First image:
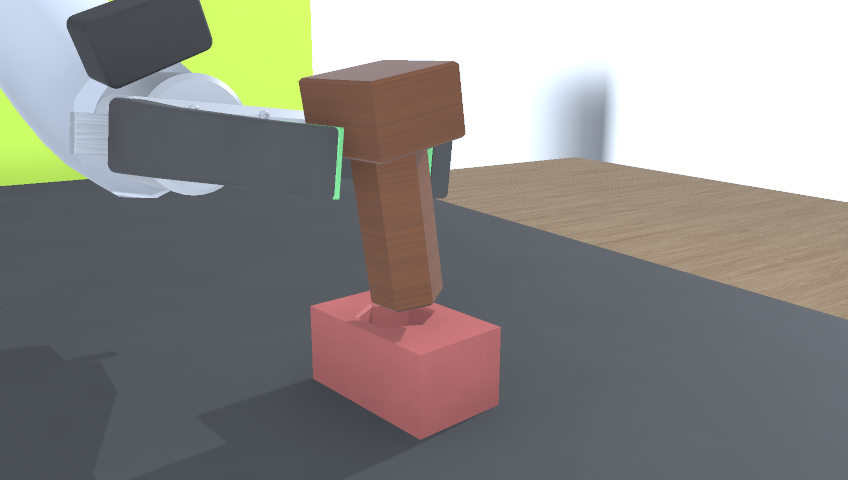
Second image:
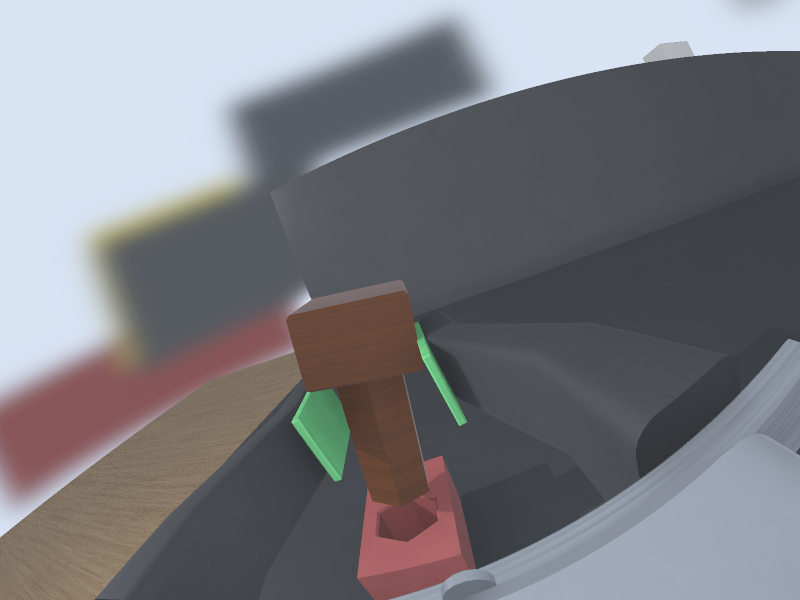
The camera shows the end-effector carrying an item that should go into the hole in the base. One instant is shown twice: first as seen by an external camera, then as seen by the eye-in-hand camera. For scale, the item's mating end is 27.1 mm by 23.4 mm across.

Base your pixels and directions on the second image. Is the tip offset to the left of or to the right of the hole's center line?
Right
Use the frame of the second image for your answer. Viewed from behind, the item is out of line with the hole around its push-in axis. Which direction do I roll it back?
Clockwise
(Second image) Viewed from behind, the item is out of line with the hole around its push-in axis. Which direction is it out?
Counterclockwise
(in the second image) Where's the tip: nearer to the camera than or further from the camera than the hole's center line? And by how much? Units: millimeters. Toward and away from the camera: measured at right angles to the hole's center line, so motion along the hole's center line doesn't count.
7.7 mm further
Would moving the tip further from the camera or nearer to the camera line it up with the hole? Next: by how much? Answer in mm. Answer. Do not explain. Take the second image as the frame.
7.7 mm nearer
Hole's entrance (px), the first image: (395, 313)
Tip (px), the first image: (407, 297)
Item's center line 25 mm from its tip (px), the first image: (399, 234)
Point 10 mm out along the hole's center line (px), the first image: (395, 288)
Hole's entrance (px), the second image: (406, 515)
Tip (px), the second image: (400, 488)
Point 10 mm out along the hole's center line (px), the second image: (397, 499)
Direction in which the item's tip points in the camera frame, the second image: [0.21, 0.97, 0.16]
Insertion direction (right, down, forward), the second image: [0.36, 0.92, 0.15]
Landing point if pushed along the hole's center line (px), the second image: (408, 502)
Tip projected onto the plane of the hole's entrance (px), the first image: (408, 319)
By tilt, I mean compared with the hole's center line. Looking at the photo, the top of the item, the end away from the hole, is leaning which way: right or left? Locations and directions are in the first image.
left
